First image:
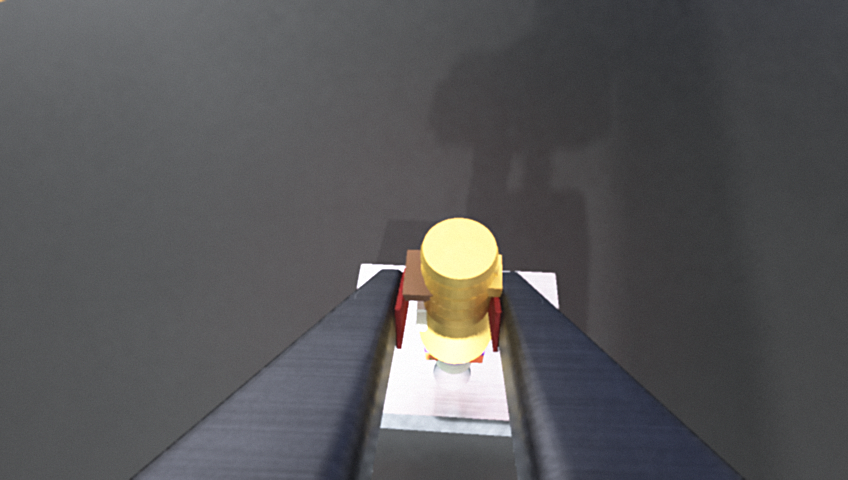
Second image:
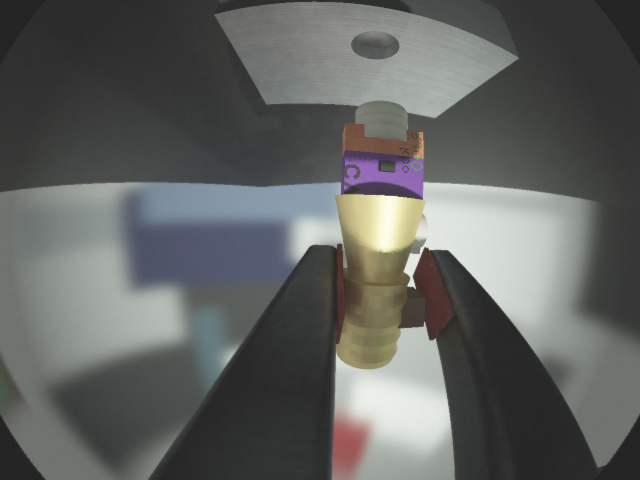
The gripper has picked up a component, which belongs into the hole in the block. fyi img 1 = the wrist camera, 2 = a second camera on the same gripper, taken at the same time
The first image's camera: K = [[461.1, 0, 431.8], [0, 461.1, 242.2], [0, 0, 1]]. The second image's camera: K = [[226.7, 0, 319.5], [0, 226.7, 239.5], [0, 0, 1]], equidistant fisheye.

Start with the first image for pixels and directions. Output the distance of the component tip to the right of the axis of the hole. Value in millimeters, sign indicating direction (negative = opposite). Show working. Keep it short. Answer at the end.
Tip at [453, 356], hole at [452, 371]
Gap along the axis ≈ 25.7 mm
Pushed straight in, it lands at [452, 381]
Its miss has a component of 1.0 px to the right
Scale that way ≈ 2.62 px/mm
Offset = 1.0 / 2.62 = 0.4 mm
Answer: +0.4

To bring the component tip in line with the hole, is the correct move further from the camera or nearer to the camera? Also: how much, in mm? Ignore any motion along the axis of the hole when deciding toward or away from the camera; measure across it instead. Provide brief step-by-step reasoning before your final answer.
The first image: tip at [453, 356], hole at [452, 371]
The second image: tip at [381, 111], hole at [375, 46]
Let g be the gap along the axis, d the offset away from the first image's camera, and s the offset to the right in the first image
s ≈ 0.4 mm
In the first image it looks 4.9 mm out along the axis: 0.34 g + 0.94 d = 4.9
In the second image it looks 16.8 mm out along the axis: 0.76 g + 0.63 d - 0.16 s = 16.8
Solving: g = 25.5 mm, d = -4.0 mm
Answer: 4.0 mm further
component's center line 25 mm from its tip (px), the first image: [455, 323]
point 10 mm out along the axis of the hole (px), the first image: [452, 361]
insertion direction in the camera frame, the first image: [0.02, 0.58, 0.81]
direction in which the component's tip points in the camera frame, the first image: [0.02, 0.58, 0.81]
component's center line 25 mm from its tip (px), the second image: [379, 210]
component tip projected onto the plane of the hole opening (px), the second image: [377, 37]
